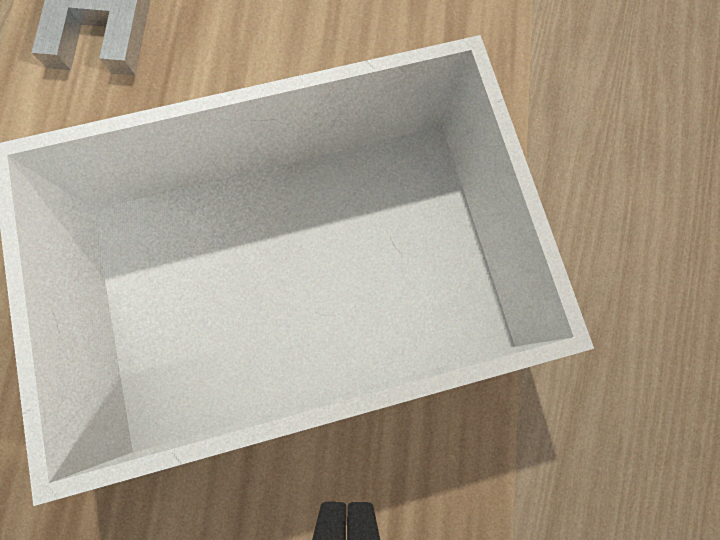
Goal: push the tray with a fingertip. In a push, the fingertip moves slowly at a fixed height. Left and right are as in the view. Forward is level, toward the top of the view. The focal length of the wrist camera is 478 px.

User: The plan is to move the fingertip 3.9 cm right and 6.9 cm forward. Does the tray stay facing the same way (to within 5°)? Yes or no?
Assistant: No
